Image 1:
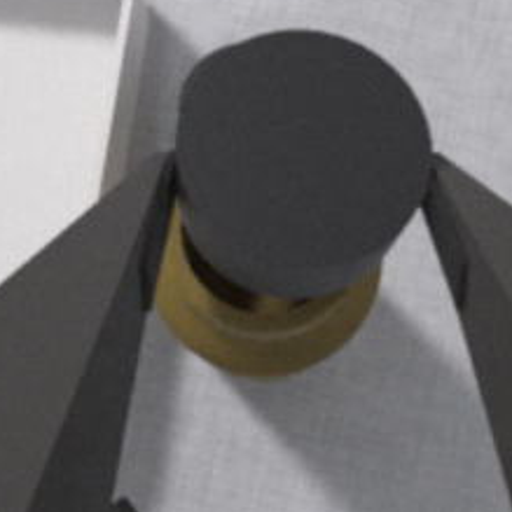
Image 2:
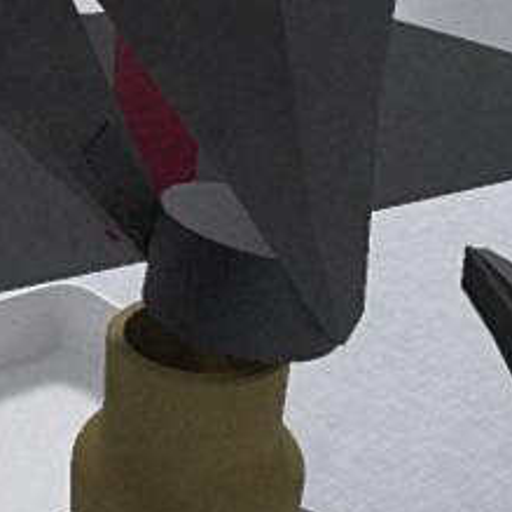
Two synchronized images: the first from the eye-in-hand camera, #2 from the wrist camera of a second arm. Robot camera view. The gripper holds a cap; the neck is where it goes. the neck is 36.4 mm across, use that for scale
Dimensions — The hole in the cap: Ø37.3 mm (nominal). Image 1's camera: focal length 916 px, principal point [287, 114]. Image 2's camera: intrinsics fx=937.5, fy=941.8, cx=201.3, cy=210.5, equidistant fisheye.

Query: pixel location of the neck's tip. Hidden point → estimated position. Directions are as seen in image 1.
[265, 227]

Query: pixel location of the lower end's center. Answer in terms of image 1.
[292, 185]

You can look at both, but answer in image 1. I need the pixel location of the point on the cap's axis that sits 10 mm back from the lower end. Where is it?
[298, 164]

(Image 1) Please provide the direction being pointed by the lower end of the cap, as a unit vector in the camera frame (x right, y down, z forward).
[-0.10, 0.41, 0.91]

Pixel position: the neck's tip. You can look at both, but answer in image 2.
[199, 333]

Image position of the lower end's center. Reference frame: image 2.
[241, 313]

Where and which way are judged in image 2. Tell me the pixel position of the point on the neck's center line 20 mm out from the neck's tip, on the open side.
[208, 238]

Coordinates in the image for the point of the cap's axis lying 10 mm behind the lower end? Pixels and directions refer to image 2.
[253, 266]

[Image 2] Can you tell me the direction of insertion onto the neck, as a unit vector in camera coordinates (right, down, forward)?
[-0.08, 0.93, 0.36]

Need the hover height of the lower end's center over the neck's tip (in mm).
3.9

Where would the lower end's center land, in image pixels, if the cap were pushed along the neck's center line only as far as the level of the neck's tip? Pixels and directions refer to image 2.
[239, 330]

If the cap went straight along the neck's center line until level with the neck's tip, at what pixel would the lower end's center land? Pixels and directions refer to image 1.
[291, 190]

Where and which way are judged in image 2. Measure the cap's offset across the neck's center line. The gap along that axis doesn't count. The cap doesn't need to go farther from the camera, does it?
No, it doesn't.

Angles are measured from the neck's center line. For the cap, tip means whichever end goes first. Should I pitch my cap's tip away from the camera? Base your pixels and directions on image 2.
Yes.

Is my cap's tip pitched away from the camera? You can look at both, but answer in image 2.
No.

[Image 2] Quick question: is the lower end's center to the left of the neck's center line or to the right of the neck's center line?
right

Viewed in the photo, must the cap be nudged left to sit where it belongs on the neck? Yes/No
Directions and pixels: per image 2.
Yes

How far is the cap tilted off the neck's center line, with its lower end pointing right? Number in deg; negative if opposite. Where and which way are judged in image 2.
-7.7

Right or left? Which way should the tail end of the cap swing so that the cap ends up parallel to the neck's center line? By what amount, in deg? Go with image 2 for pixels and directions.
7.7 deg left
